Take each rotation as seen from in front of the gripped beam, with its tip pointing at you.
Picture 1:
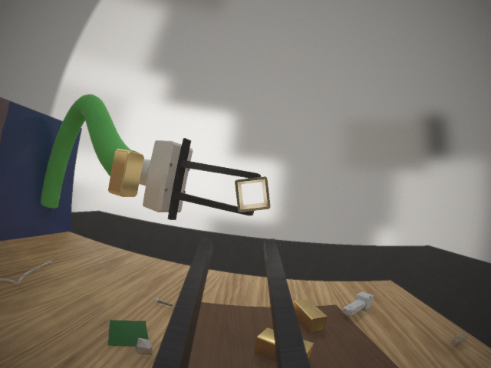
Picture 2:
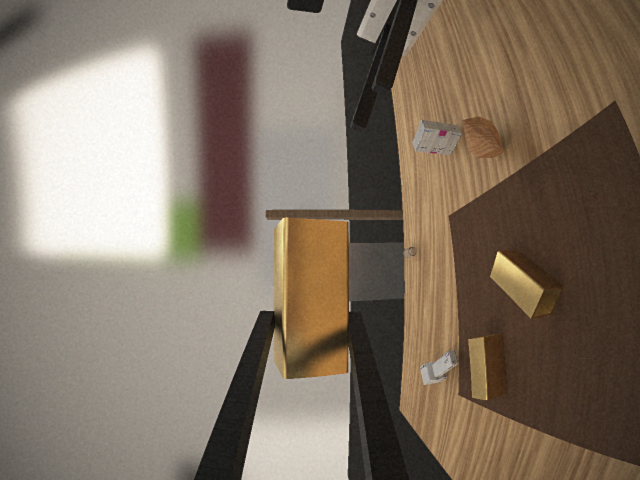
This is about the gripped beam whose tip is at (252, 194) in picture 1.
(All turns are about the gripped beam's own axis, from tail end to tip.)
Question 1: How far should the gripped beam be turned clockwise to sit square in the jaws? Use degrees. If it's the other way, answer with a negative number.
17
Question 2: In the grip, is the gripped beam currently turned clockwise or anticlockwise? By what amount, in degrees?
Anticlockwise, 17°
